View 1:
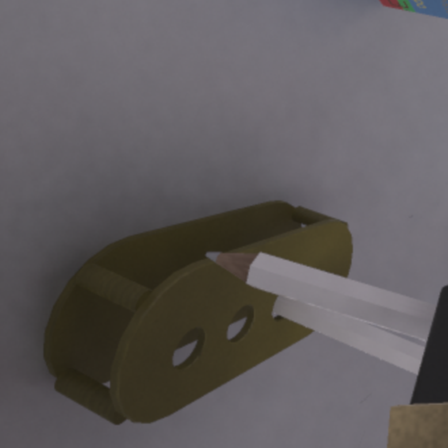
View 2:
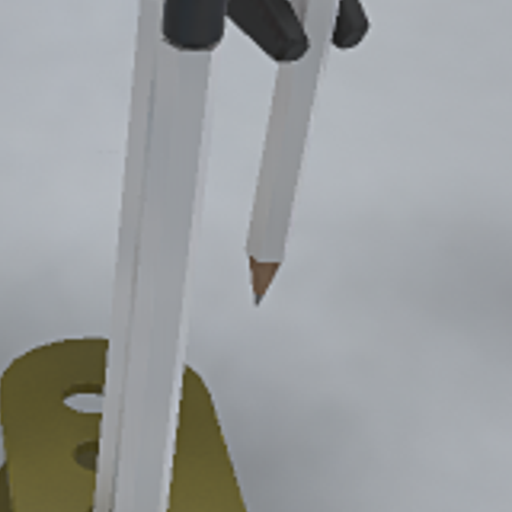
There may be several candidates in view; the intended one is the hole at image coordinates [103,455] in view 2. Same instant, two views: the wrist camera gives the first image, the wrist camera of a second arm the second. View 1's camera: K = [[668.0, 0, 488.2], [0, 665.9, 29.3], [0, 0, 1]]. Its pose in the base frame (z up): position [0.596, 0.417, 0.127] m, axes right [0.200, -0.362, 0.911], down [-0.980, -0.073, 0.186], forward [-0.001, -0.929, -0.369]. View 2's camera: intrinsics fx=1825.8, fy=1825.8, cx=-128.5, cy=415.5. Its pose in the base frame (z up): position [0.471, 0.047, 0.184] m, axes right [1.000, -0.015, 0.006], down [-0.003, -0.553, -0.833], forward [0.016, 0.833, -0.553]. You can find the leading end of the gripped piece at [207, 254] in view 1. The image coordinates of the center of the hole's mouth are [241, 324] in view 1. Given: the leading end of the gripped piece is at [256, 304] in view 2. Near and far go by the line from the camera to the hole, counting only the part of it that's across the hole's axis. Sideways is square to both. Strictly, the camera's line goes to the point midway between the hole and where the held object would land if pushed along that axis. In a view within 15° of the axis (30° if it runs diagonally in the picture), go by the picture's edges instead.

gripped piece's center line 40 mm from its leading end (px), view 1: [389, 310]
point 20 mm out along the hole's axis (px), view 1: [306, 353]
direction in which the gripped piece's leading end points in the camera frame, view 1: [-0.96, -0.20, 0.19]
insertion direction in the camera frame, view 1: [-0.91, -0.19, 0.37]
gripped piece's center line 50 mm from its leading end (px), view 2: [306, 44]
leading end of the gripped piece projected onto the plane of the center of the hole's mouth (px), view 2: [249, 355]
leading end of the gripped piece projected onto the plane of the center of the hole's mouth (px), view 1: [170, 239]

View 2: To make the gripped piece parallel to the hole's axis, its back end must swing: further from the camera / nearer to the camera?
further

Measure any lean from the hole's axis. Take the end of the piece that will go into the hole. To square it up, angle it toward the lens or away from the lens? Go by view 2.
Toward the lens

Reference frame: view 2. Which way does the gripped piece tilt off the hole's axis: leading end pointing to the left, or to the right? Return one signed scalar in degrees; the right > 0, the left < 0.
-2

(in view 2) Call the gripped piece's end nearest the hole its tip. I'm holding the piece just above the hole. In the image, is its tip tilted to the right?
No

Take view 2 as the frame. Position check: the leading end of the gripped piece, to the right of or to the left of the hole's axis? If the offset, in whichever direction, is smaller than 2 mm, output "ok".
right

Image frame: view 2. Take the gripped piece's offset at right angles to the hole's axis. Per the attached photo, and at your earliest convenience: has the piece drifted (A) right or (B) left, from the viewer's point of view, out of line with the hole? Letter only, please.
A

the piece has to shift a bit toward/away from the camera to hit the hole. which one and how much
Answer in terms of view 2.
toward, 34.5 mm

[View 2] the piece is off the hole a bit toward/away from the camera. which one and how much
away, 34.5 mm
